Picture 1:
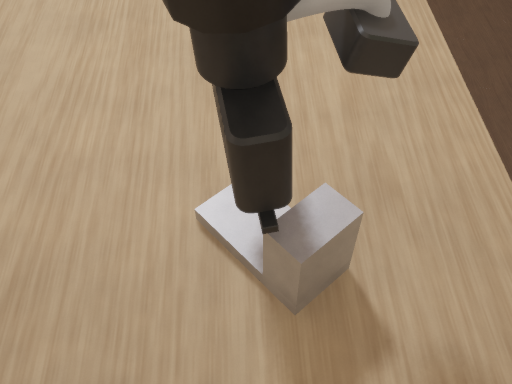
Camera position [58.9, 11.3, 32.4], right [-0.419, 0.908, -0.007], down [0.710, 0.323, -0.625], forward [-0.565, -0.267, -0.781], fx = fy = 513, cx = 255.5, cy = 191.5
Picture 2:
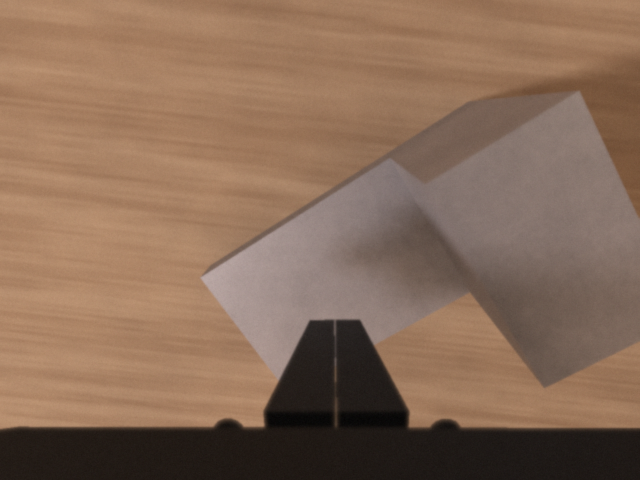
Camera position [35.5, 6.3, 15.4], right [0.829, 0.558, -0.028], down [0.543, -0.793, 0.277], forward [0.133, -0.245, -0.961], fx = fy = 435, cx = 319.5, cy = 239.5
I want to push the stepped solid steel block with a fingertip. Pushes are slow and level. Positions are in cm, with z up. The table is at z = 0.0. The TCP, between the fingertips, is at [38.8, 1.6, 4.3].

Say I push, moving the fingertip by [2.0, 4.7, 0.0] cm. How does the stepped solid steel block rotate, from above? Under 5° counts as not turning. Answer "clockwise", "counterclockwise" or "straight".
straight

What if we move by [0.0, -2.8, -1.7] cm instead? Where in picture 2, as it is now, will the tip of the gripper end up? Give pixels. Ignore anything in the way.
[287, 364]

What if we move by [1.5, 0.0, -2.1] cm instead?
[372, 320]
